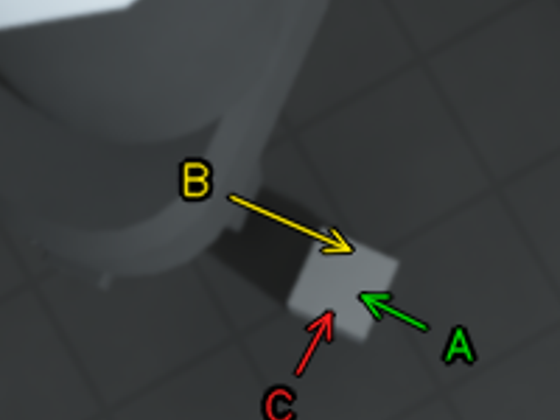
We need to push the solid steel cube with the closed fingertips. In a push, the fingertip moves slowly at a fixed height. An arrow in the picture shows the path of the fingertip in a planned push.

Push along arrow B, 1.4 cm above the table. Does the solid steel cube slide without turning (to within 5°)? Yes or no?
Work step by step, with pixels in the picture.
The push goes from [231, 197] to [348, 249].
In the picture, it goes mostly right.
The center of mass is at [342, 288].
The push's line passes above the center of mass.
Pushing right, above the center of mass, turns it clockwise.
Answer: No
